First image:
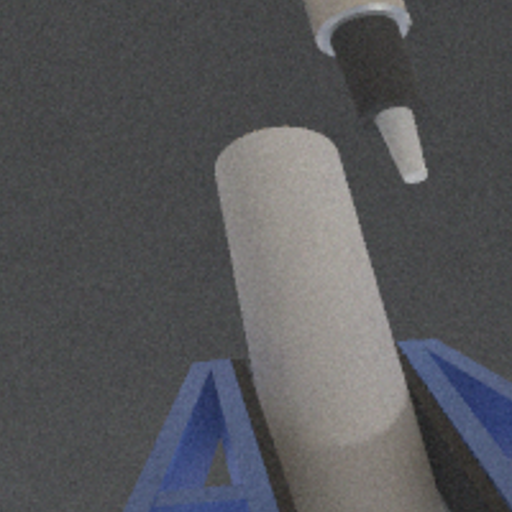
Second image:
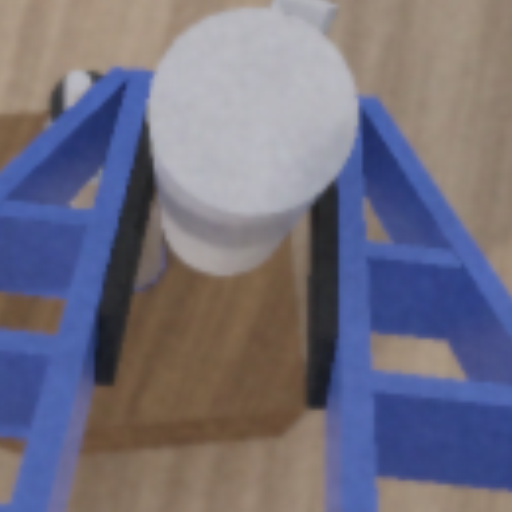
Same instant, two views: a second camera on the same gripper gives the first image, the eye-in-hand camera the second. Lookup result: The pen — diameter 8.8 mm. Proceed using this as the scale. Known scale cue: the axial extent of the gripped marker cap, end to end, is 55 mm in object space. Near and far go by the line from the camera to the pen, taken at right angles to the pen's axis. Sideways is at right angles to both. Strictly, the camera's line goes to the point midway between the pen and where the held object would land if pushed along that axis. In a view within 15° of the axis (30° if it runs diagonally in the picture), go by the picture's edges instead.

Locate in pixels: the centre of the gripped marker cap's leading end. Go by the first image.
(275, 162)
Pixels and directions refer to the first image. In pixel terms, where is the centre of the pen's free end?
(415, 177)
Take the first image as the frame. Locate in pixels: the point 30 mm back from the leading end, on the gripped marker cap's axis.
(346, 457)
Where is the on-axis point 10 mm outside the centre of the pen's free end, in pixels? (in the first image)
(445, 260)
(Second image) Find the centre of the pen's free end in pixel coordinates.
(77, 81)
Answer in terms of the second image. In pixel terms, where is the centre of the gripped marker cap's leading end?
(224, 211)
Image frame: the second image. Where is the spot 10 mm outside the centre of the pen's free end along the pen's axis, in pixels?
(68, 50)
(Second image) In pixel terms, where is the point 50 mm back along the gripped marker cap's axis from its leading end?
(249, 125)
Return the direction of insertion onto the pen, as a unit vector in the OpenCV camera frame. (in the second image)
[-0.05, 0.28, 0.96]
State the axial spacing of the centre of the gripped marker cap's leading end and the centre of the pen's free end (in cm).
0.3 cm
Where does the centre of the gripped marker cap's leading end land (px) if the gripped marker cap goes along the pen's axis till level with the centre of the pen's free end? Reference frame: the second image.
(223, 217)
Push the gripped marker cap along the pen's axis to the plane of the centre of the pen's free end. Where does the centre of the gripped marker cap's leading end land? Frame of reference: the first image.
(269, 138)
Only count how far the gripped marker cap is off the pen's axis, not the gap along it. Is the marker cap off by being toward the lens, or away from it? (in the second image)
Toward the lens, 17 mm.
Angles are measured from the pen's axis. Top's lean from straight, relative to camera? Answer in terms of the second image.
6° toward the camera.
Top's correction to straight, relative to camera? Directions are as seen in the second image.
6° away from the camera.
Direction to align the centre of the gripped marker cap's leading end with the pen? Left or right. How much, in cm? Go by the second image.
Left, 1.3 cm
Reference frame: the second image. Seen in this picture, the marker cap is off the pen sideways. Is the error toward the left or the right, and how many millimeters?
Toward the right, 13 mm
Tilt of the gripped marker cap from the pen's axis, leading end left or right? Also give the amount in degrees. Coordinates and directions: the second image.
0 degrees
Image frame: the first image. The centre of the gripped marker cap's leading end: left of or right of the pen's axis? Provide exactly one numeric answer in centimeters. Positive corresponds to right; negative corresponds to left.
-1.4
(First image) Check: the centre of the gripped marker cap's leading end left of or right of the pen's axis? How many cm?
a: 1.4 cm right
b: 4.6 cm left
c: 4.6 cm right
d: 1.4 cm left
d
